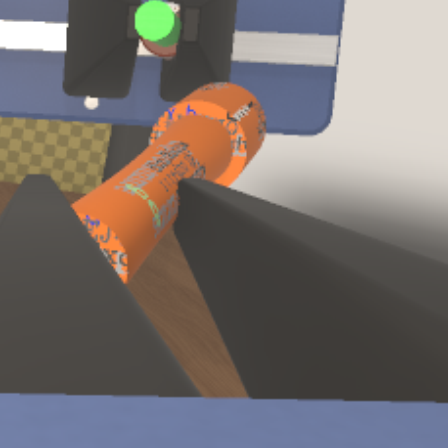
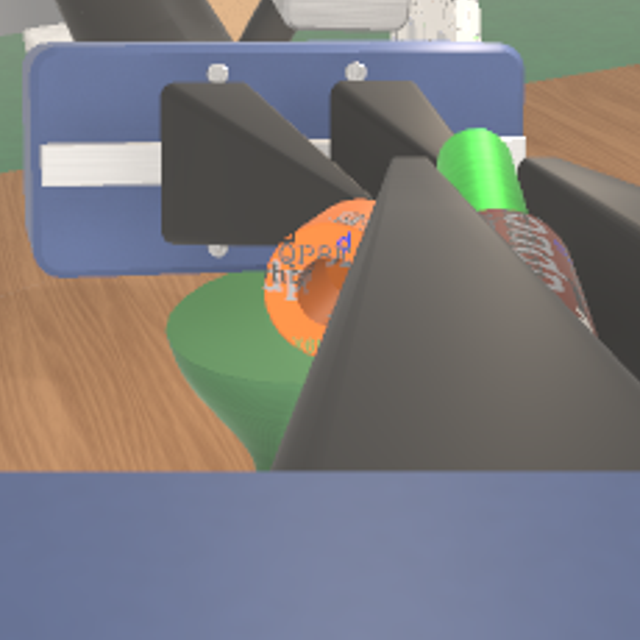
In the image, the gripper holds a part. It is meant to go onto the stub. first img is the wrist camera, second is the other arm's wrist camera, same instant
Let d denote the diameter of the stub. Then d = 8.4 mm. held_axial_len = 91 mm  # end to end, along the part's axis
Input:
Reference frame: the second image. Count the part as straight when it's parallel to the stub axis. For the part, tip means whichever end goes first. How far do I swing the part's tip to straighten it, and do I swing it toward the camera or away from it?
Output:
10°, away from the camera

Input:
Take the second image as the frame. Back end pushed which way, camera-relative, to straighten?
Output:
Toward the camera.

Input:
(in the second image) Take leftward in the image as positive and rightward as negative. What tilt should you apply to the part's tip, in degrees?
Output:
-9°

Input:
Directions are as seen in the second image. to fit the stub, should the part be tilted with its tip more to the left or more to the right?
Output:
right

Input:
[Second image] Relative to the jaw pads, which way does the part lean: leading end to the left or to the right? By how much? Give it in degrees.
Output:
26° left

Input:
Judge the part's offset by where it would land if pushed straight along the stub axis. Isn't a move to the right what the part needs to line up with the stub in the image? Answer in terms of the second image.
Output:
Yes

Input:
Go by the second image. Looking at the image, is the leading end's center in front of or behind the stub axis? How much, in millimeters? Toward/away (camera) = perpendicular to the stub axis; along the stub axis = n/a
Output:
20 mm behind

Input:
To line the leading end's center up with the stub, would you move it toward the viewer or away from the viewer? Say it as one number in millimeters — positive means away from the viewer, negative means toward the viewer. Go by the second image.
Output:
-20

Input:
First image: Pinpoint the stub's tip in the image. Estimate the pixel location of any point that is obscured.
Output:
(154, 20)

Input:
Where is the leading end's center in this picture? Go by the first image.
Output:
(221, 125)

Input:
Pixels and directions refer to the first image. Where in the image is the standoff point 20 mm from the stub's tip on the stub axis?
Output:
(145, 13)

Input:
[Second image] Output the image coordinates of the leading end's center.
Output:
(330, 291)

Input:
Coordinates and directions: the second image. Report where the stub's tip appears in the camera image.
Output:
(474, 165)

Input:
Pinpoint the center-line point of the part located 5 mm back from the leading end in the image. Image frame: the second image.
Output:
(338, 284)

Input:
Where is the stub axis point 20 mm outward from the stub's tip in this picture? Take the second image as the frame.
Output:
(466, 120)

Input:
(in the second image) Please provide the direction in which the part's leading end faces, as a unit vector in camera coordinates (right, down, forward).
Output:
[-0.27, 0.13, -0.95]

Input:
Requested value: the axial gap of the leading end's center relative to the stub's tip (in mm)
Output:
13

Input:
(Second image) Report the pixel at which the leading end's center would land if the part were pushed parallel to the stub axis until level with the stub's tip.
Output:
(325, 333)

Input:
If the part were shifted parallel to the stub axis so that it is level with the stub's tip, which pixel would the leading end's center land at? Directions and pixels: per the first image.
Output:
(222, 123)

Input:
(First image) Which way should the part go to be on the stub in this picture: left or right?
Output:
left

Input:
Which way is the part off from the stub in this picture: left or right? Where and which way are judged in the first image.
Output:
right
